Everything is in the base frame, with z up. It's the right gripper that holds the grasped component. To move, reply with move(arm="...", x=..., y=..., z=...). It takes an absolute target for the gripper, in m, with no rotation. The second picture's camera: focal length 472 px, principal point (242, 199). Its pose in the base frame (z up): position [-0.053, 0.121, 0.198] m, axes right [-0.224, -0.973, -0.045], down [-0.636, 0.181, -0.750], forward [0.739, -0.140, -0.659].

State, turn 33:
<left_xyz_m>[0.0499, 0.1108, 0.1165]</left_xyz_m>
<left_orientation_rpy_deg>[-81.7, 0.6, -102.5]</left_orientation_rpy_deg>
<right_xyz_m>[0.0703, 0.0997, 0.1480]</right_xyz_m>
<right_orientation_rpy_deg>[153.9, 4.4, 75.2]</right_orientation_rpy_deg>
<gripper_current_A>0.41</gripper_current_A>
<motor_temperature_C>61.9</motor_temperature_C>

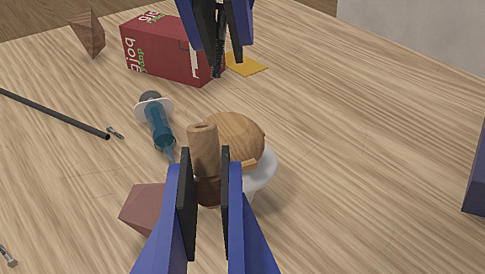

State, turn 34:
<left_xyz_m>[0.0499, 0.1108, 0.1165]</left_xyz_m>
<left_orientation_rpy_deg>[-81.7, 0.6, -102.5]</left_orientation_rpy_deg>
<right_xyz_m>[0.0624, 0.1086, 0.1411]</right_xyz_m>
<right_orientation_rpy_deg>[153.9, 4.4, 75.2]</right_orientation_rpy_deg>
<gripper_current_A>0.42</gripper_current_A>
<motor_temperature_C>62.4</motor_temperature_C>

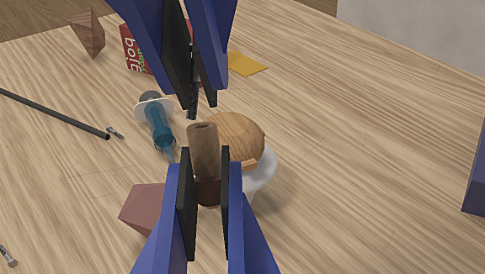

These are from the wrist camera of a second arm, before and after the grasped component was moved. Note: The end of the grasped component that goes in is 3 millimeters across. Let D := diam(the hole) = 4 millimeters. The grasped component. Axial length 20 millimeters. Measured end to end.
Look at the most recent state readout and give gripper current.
0.42 A
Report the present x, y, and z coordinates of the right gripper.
[0.0624, 0.1086, 0.1411]
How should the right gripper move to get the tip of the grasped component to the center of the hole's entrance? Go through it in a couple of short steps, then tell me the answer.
Now at [0.0624, 0.1086, 0.1411]
Move by [-0.0033, -0.0022, -0.0006]
x: 0.0624 - 0.0033 = 0.0591
y: 0.1086 - 0.0022 = 0.1064
z: 0.1411 - 0.0006 = 0.1405
=> move(arm="right", x=0.0591, y=0.1064, z=0.1405)
